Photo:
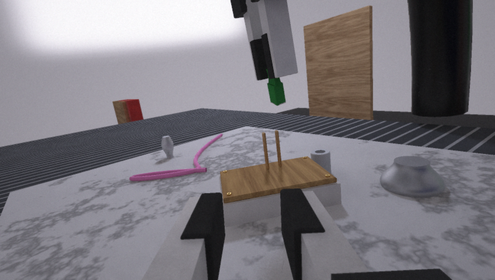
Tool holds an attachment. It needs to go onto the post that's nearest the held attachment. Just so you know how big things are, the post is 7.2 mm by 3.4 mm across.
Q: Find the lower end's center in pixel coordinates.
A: (278, 102)
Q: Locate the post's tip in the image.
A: (276, 130)
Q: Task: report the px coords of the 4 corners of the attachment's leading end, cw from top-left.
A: (270, 102), (279, 99), (286, 102), (277, 106)
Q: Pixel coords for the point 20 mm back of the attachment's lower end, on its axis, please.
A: (274, 82)
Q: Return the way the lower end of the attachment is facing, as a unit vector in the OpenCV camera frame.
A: [0.22, 0.86, 0.47]
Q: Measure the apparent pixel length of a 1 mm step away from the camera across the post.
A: 0.2
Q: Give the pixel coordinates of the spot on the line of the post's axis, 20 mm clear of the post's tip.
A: (274, 110)
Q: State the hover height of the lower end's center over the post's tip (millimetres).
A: 27.3 mm
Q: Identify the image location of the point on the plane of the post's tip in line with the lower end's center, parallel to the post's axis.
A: (280, 129)
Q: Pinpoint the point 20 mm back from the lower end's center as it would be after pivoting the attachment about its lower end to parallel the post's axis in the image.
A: (276, 81)
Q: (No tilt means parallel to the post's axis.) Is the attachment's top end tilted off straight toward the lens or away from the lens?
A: Toward the lens, 15 degrees.
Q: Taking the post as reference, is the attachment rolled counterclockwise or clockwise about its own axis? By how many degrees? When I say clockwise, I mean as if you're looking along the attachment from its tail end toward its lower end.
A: Can't tell exactly from this view: probably between 15 deg clockwise and 18 deg counterclockwise. A closer look or another angle would help.
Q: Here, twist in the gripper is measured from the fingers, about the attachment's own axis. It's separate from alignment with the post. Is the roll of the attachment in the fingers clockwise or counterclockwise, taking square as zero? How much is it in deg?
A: Hard to tell from this view: probably between 11 deg clockwise and 22 deg counterclockwise. A closer look or another angle would help.
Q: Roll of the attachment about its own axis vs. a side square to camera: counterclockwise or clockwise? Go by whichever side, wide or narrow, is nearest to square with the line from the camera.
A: counterclockwise
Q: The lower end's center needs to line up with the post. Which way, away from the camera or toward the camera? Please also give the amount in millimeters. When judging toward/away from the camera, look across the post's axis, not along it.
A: Hard to tell from this view: somewhere between 15.0 mm toward and 4.0 mm away. A closer look or another angle would help.
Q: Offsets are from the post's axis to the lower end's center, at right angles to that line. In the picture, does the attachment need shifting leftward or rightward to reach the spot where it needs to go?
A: It needs shifting leftward.
